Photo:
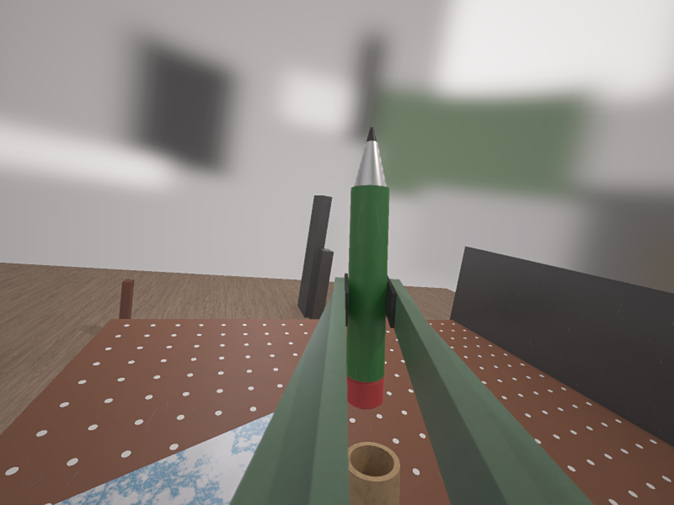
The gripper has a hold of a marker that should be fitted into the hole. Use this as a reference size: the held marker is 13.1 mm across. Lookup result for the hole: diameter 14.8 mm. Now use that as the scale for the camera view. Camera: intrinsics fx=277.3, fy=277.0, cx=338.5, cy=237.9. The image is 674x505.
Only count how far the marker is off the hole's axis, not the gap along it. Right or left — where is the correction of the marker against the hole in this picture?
Right

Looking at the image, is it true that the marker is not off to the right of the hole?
Yes

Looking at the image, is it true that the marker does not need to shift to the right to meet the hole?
No

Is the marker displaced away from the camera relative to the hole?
No

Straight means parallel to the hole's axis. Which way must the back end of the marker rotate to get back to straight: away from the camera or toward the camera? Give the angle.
Away from the camera, 5°

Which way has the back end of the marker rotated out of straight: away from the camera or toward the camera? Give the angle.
Toward the camera, 5°

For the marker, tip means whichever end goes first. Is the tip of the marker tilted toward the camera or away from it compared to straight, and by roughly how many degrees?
Away from the camera, 5°
